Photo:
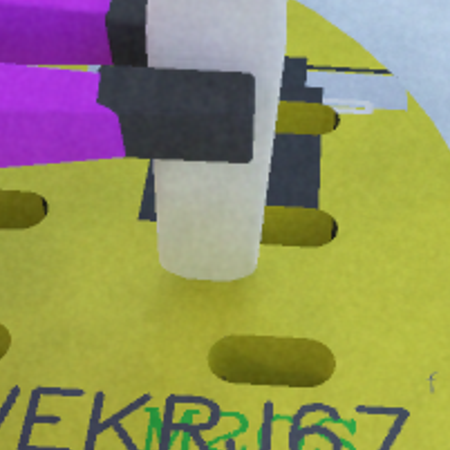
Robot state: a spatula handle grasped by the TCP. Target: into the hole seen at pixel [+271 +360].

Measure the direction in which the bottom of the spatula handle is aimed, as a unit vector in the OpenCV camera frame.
[-0.09, 0.39, 0.92]
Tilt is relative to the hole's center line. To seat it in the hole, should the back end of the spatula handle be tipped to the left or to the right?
left
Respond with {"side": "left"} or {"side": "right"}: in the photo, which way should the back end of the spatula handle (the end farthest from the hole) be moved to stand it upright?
{"side": "left"}
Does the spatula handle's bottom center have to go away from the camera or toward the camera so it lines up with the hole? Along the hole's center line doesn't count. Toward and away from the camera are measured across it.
toward
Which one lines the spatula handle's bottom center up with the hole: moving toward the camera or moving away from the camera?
toward
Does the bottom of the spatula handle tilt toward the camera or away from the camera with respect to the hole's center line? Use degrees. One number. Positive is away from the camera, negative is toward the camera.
16
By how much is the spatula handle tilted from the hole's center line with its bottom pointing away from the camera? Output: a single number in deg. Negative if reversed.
16
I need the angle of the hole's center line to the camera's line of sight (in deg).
39°
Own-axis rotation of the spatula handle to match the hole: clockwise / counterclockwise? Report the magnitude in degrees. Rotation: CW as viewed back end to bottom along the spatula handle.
clockwise, 1°
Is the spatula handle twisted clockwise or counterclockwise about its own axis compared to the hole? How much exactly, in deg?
counterclockwise, 1°
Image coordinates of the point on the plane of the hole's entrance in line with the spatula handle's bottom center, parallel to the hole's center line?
(207, 273)
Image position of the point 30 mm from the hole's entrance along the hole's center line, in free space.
(277, 217)
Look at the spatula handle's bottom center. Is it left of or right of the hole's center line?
left
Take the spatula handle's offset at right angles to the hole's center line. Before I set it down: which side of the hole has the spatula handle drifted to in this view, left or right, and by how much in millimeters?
Left, 10 millimeters
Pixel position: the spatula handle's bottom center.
(207, 270)
